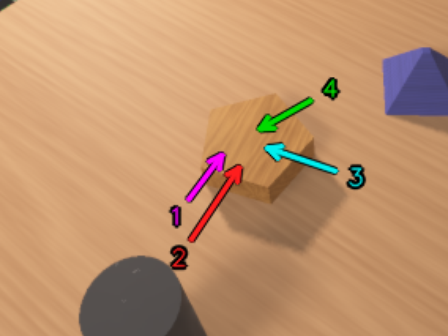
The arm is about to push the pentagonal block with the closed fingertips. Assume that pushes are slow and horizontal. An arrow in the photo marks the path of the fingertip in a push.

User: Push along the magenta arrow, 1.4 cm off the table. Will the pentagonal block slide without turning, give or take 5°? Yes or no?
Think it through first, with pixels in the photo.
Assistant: The push goes from [188, 199] to [221, 155].
In the photo, it goes mostly up.
The center of mass is at [255, 146].
The push's line passes left of the center of mass.
Pushing up, left of the center of mass, turns it clockwise.
Answer: No
